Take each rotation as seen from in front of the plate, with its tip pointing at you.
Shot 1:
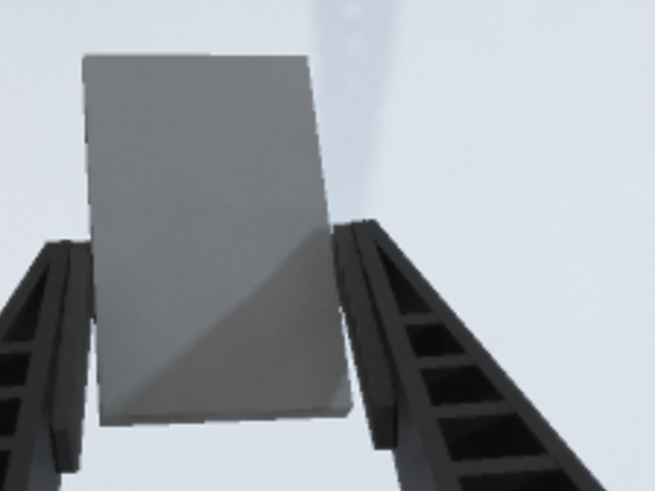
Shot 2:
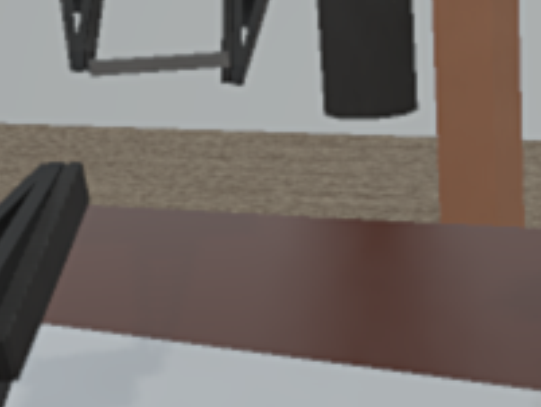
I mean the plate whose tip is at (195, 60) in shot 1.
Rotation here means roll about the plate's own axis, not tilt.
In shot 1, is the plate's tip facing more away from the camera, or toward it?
Away

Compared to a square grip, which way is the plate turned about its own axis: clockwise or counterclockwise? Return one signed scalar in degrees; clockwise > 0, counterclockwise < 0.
-9
